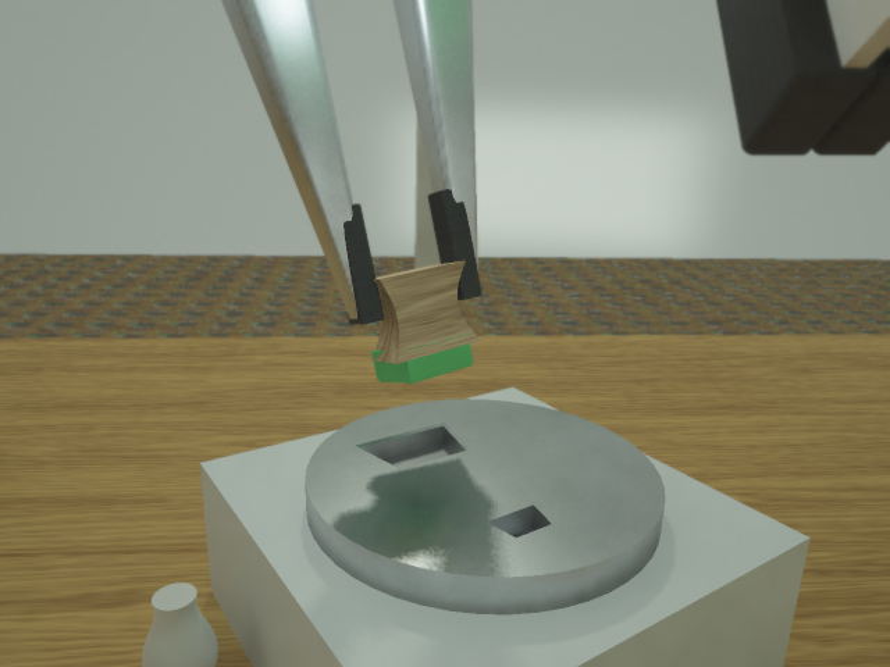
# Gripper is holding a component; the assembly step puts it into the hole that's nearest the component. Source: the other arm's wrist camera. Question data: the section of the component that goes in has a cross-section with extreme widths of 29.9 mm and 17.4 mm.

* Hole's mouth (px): [418, 445]
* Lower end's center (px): [430, 372]
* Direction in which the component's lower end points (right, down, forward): [0.19, 0.97, 0.13]
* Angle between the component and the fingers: 0 degrees
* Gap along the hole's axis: 26 mm
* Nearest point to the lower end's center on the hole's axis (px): [419, 372]
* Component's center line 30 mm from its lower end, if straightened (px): [432, 280]
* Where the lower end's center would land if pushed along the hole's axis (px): [429, 445]

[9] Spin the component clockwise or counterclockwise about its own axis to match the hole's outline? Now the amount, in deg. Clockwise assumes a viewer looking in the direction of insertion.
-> Counterclockwise, 4 degrees

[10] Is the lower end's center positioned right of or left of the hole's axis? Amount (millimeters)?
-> Right, 4 mm

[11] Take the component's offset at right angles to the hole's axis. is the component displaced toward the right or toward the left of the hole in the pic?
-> toward the right

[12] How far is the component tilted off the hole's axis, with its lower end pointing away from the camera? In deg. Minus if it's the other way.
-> -10
